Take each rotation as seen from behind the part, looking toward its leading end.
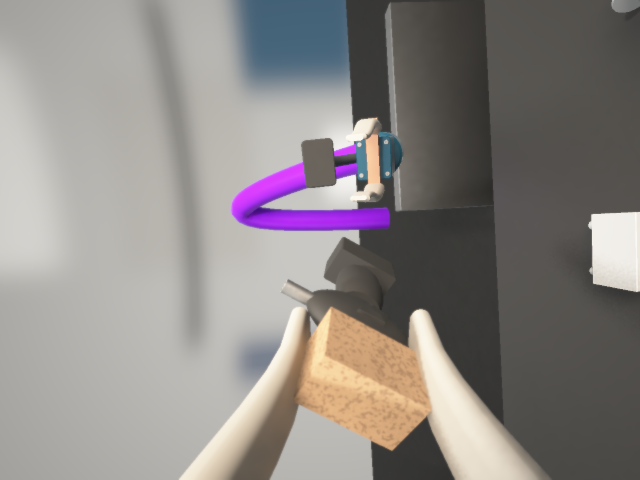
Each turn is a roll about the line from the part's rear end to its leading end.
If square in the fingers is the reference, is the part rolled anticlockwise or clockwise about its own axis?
clockwise
